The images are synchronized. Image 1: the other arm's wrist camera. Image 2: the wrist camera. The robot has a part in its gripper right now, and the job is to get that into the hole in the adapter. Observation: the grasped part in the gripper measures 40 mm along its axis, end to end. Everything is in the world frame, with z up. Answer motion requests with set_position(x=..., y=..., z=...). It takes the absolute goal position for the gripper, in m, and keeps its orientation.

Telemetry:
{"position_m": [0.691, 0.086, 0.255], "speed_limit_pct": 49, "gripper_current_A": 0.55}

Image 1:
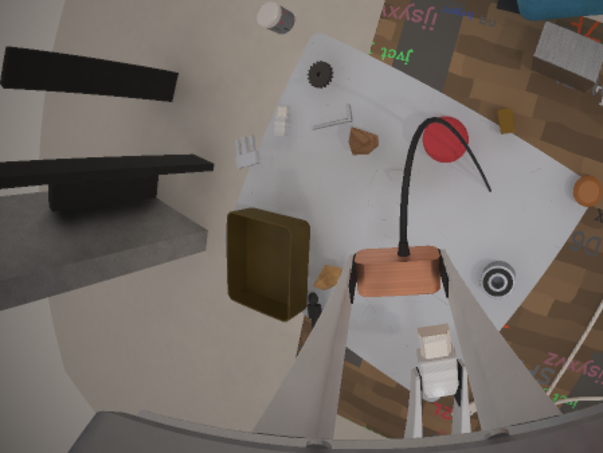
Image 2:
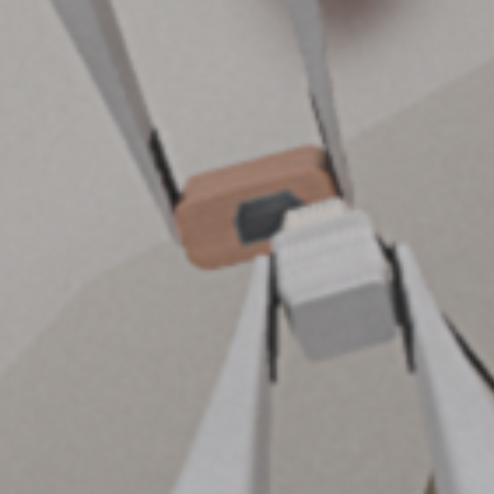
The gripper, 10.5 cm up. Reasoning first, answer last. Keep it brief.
Now at [0.691, 0.086, 0.255]
Move by [0.000, 0.000, 0.105]
x: 0.691 + 0.000 = 0.691
y: 0.086 + 0.000 = 0.086
z: 0.255 + 0.105 = 0.360
=> set_position(x=0.691, y=0.086, z=0.360)
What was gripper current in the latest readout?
0.55 A
